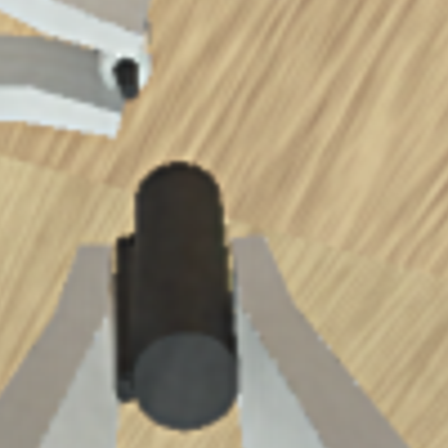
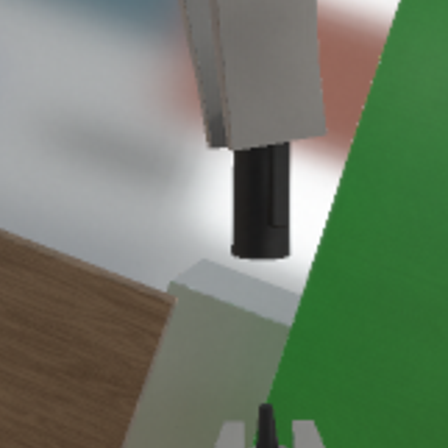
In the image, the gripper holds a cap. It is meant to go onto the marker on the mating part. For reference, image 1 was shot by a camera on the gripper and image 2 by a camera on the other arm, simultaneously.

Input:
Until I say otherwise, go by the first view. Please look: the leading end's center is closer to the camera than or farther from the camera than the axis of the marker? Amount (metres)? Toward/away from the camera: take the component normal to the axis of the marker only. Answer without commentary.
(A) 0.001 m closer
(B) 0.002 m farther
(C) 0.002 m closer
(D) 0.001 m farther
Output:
B

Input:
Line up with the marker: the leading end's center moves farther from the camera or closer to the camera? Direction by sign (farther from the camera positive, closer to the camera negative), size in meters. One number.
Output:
-0.002

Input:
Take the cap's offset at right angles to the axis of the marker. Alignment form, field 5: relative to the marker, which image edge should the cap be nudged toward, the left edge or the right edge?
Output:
Left edge

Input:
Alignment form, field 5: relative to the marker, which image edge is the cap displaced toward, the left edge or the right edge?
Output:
Right edge

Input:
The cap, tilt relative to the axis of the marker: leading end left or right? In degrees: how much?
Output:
5.2° right

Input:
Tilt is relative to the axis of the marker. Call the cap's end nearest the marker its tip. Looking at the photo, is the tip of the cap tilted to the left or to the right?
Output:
To the right.
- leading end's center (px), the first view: (178, 201)
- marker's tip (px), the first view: (129, 93)
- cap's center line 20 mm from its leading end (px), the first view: (182, 297)
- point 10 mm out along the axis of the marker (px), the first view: (134, 124)
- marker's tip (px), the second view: (265, 405)
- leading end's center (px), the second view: (260, 255)
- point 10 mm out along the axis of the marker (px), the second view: (263, 353)
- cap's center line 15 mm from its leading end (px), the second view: (261, 185)
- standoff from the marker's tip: 0.029 m
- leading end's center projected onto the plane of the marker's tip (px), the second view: (267, 399)
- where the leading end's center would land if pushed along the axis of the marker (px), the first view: (158, 100)
